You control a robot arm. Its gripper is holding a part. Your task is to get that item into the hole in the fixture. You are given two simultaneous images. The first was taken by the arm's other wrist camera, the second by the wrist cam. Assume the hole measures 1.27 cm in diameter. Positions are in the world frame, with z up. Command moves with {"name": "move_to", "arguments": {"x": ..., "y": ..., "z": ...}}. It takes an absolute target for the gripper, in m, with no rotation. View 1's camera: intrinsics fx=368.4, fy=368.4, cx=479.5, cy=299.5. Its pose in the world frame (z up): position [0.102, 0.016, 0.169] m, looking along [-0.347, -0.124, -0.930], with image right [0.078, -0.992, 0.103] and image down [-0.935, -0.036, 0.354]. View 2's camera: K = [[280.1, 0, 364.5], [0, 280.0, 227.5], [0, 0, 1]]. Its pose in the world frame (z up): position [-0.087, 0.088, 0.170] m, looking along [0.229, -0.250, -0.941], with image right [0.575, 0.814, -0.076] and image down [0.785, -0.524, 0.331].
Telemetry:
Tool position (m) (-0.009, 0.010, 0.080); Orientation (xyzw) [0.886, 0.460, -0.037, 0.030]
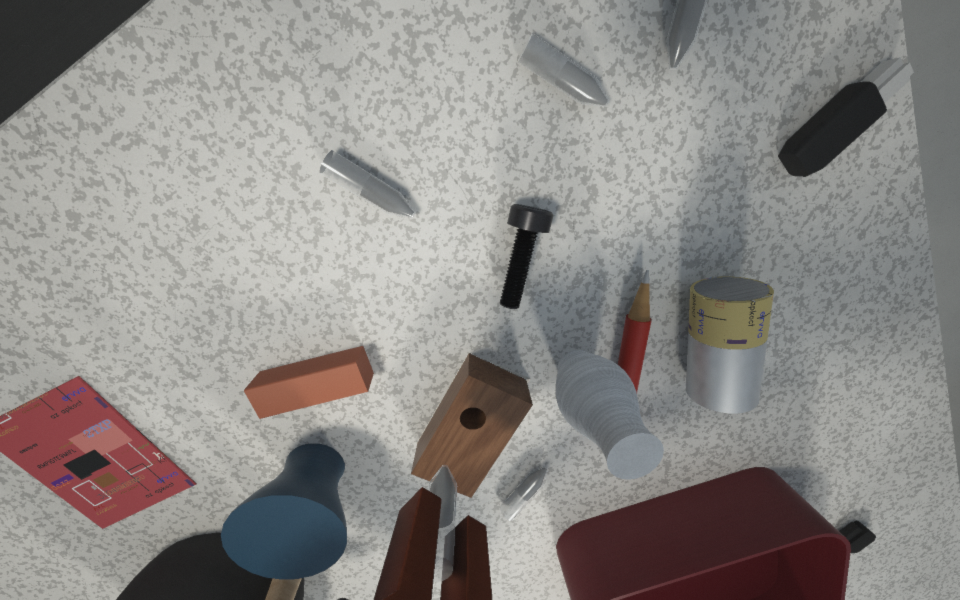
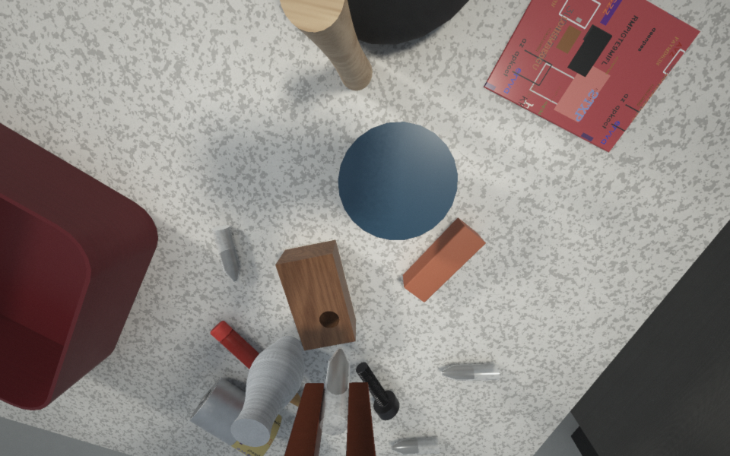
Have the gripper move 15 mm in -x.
{"name": "move_to", "arguments": {"x": -0.024, "y": 0.010, "z": 0.080}}

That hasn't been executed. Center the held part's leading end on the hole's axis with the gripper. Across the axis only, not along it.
{"name": "move_to", "arguments": {"x": -0.010, "y": -0.001, "z": 0.081}}
